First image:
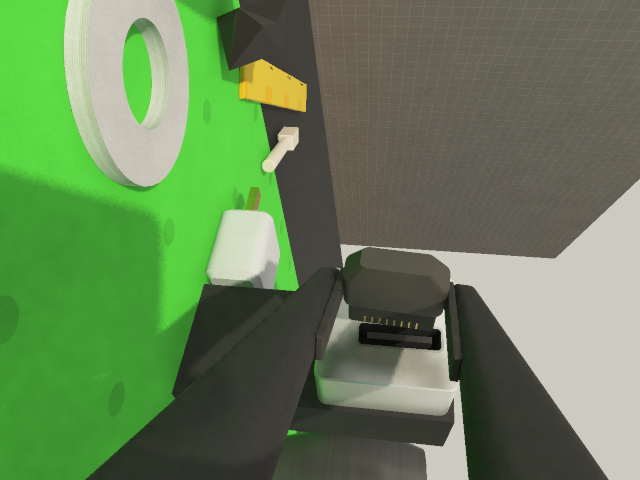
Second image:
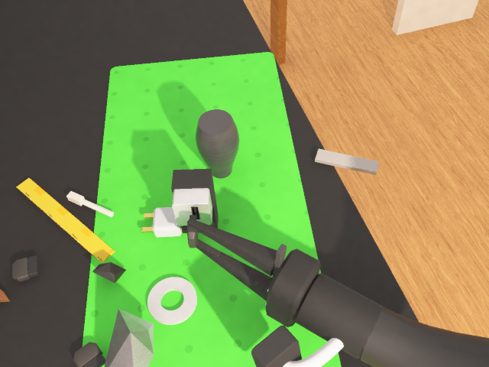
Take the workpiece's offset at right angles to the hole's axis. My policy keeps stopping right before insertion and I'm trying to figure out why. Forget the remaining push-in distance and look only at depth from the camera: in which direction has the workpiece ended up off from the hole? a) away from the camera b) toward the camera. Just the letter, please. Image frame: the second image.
a

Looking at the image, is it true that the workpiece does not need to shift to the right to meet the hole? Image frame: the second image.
No

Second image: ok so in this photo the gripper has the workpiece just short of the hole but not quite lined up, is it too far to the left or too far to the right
too far to the left

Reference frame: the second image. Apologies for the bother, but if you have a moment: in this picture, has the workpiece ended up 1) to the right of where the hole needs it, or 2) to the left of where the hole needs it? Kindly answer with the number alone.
2

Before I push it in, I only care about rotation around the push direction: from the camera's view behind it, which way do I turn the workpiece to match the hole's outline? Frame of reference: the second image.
Counterclockwise

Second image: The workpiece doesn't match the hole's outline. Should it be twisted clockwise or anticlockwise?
anticlockwise
